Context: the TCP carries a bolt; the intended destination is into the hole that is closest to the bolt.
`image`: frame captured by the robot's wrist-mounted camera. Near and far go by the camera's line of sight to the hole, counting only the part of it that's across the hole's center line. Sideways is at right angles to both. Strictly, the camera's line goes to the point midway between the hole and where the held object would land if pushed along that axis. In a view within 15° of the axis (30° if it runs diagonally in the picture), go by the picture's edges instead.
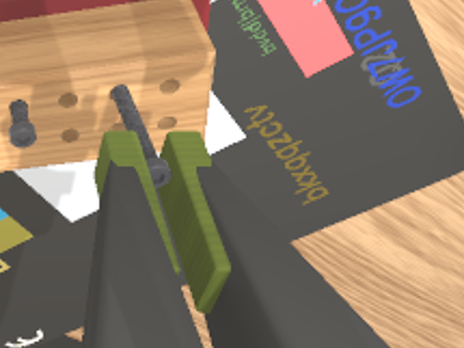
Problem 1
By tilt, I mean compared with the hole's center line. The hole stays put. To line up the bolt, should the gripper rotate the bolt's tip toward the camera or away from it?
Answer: Rotate the tip 4° toward the camera.

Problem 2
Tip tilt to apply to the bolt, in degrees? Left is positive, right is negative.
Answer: -3°

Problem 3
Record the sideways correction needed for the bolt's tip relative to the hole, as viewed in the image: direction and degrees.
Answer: Right, 3°

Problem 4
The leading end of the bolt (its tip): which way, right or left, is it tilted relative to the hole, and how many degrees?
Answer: Left, 3°
